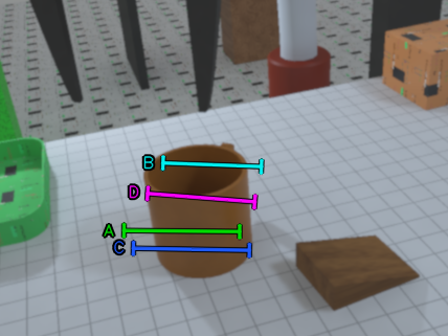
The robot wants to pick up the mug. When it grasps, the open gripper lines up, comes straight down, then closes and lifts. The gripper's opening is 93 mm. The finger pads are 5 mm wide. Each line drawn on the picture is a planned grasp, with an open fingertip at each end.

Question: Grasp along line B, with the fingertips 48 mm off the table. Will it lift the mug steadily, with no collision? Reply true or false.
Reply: true
